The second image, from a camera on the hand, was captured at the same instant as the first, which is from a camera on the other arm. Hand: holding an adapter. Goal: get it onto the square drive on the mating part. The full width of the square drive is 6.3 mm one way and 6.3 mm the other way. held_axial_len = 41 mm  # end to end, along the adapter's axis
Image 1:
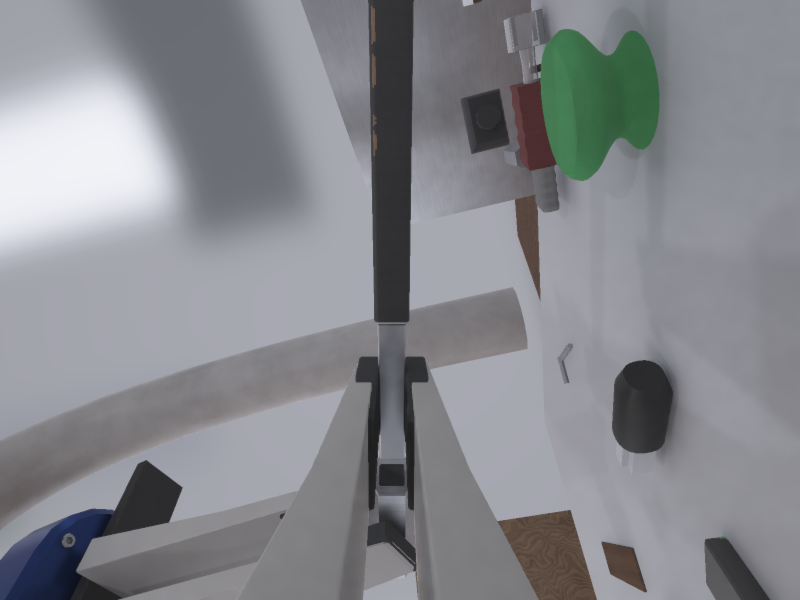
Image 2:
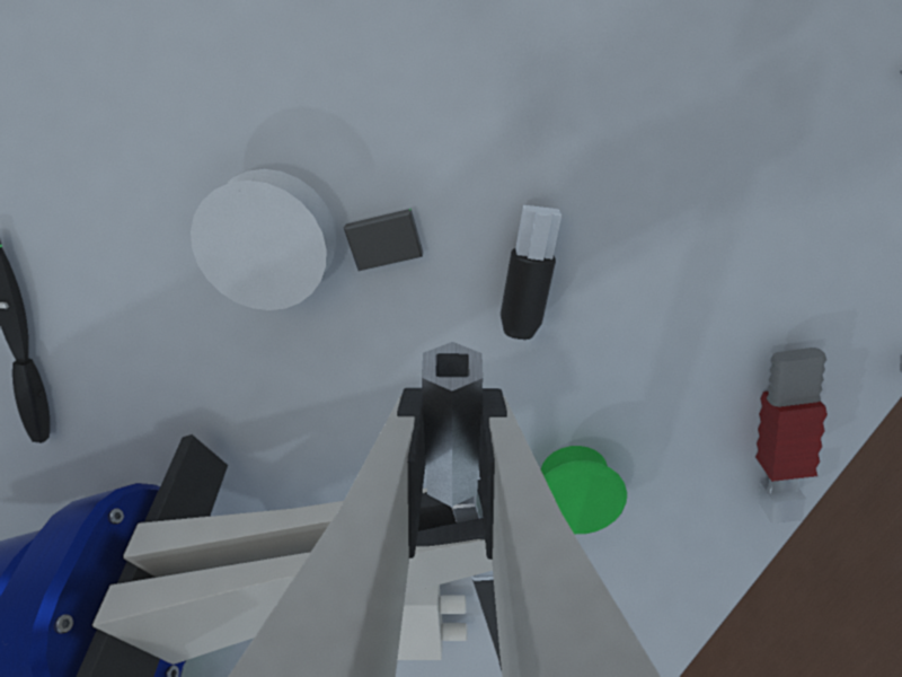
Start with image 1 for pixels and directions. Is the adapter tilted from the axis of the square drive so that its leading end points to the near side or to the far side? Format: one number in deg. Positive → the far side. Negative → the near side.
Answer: -10

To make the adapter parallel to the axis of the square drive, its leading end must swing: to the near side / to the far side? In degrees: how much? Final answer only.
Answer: far side, 10 degrees

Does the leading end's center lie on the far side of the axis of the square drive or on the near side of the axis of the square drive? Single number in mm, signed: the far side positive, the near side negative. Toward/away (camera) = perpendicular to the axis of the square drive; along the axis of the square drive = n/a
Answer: -1.9

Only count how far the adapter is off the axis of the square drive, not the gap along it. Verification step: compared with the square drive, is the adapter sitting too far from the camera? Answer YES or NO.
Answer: NO
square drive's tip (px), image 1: (392, 451)
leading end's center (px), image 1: (391, 474)
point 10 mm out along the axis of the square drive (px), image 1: (392, 480)
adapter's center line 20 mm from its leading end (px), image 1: (392, 519)
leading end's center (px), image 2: (452, 482)
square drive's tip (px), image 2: (463, 495)
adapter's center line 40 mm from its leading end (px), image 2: (452, 368)
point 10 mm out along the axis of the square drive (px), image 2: (457, 472)
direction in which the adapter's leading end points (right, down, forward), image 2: [0.01, 0.74, 0.67]
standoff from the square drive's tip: 6.1 mm
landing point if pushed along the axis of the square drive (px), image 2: (456, 496)
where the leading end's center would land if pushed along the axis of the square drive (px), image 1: (391, 456)
